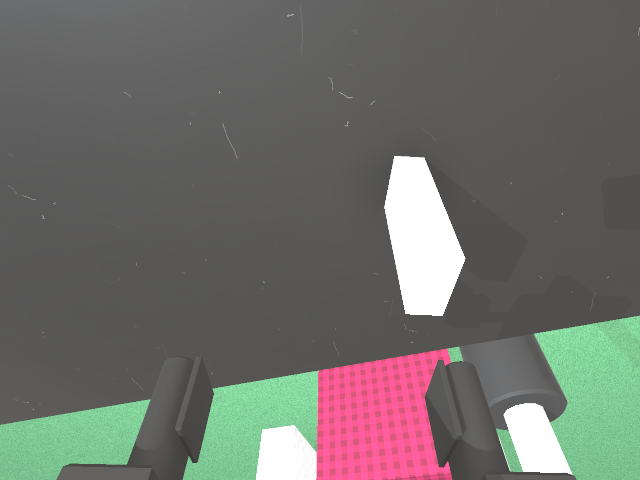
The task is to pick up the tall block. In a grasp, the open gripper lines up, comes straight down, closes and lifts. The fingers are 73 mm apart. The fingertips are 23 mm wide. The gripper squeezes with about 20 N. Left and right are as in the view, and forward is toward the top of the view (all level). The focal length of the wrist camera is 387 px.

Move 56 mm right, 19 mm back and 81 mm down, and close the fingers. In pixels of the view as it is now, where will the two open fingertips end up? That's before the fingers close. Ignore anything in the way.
[359, 255] and [499, 257]

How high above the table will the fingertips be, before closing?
76 mm

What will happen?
It's held firmly, and lifts cleanly.
